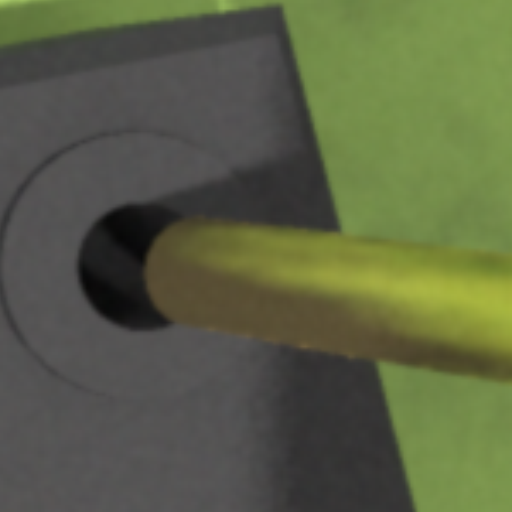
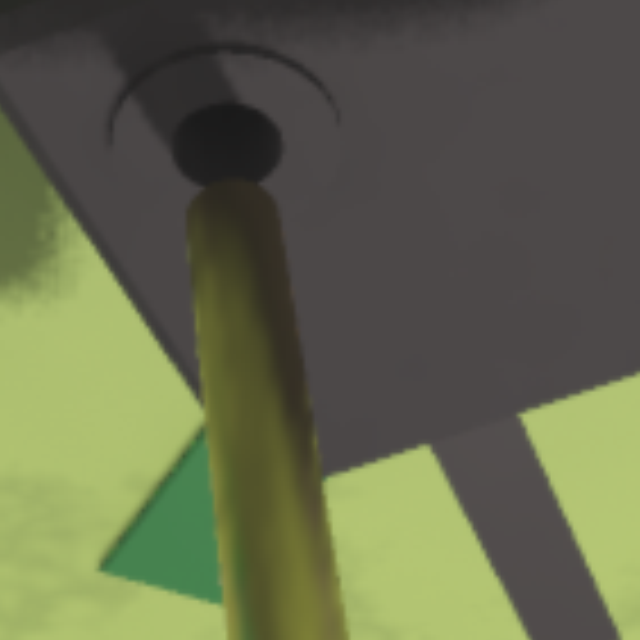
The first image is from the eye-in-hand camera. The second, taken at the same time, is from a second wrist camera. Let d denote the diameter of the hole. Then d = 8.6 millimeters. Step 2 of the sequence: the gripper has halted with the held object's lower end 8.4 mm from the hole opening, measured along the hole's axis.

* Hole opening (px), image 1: [144, 267]
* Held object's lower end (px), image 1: [198, 272]
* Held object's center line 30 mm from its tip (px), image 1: [507, 318]
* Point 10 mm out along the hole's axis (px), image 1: [210, 273]
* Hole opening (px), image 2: [227, 147]
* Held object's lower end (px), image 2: [232, 219]
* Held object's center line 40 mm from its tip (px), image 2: [281, 590]
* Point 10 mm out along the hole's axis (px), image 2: [233, 232]
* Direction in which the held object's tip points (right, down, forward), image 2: [-0.18, -0.63, 0.75]
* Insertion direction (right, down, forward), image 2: [-0.15, -0.73, 0.67]
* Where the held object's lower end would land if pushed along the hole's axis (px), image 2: [227, 148]
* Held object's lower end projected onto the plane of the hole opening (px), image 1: [143, 267]

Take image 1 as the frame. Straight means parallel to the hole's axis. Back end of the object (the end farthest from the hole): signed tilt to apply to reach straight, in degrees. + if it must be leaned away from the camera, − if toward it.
-7°

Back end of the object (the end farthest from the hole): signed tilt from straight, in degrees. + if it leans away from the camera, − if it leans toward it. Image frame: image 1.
7°

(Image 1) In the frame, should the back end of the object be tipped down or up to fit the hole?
up
